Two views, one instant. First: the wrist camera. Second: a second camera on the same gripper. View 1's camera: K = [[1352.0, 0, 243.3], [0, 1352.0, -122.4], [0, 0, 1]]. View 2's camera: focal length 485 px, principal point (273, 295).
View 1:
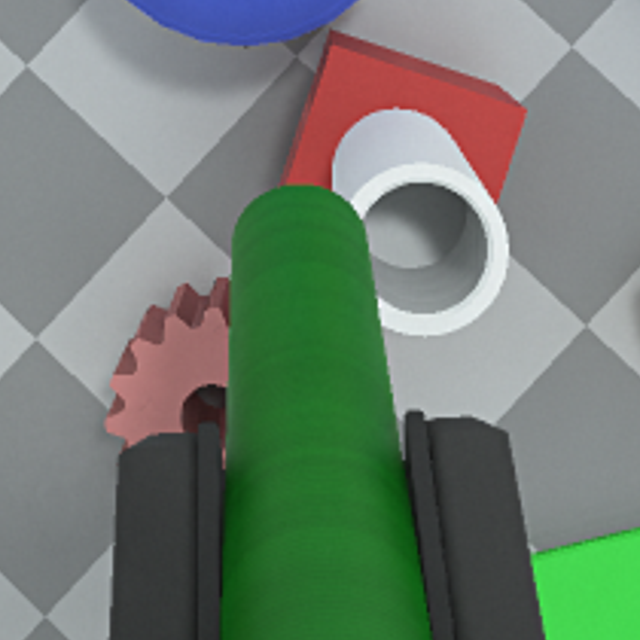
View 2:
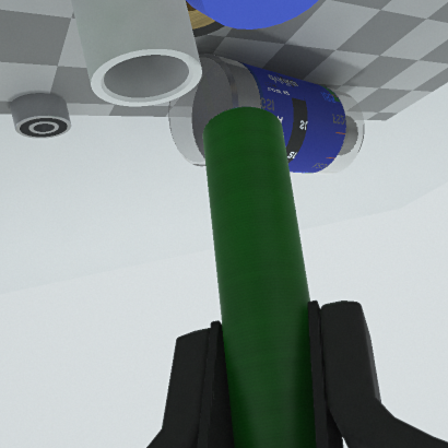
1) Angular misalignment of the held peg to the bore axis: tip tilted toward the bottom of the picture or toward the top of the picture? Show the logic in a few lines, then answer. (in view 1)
Tip at (299, 242)
50 mm back along its center line: (321, 585)
If it were straight, that would be at (290, 397)
The difference has a component of 199.9 px toward the bottom of the picture
At about 13.67 px/mm, that's 199.9 / 13.67 = 14.6 mm
Its tail end leans asin(14.6 / 50) = 17° that way, so its tip points toward the top of the picture
Final answer: up
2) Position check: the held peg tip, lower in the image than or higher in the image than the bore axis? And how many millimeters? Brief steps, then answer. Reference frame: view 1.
Tip at (299, 242), bore at (422, 249)
Gap along the axis ≈ 12.9 mm
Pushed straight in, it lands at (300, 217)
Its miss has a component of 30.6 px toward the top of the picture
Scale that way ≈ 8.42 px/mm
Offset = 30.6 / 8.42 = 3.6 mm
Final answer: 3.6 mm higher
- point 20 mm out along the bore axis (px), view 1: (437, 294)
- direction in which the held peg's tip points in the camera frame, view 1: [0.01, -0.26, 0.97]
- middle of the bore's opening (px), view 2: (148, 80)
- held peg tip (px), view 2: (242, 131)
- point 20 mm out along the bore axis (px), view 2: (172, 184)
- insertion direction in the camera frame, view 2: [-0.23, -0.97, 0.02]
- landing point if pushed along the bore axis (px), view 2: (226, 64)
